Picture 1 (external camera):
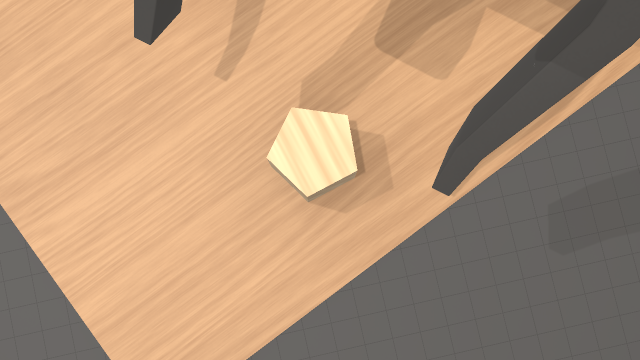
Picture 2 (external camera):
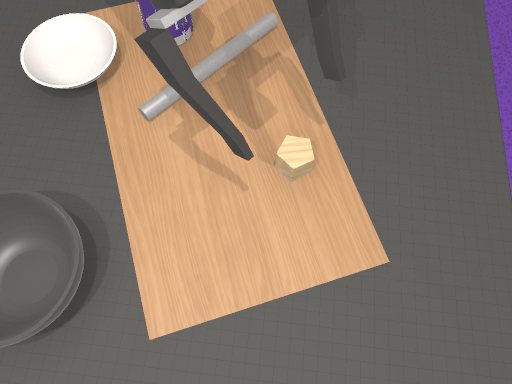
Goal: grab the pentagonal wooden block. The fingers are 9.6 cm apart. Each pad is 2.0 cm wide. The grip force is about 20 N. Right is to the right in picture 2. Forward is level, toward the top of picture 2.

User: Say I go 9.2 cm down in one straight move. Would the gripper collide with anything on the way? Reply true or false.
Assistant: true
